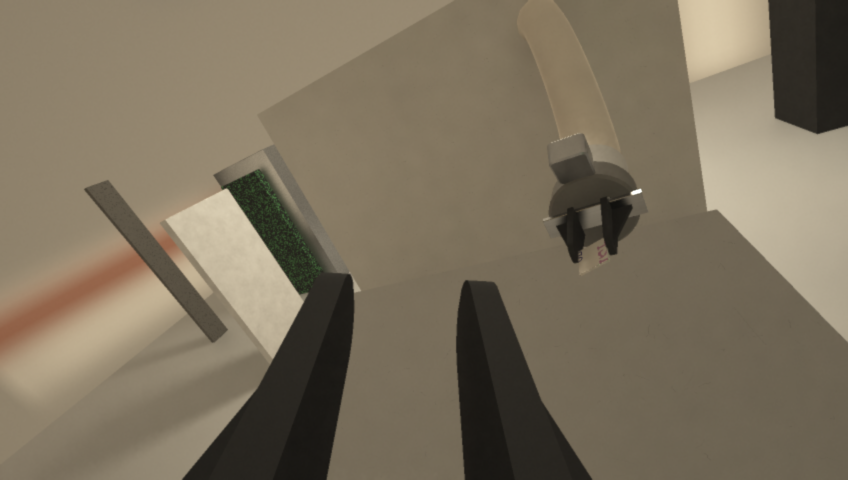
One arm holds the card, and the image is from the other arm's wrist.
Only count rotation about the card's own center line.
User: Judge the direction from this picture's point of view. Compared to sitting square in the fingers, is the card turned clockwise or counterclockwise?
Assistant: Counterclockwise
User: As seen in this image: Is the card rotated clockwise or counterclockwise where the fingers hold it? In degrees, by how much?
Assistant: Counterclockwise, 17°
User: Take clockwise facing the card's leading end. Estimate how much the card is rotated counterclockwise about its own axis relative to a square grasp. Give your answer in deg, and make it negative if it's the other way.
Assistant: 17
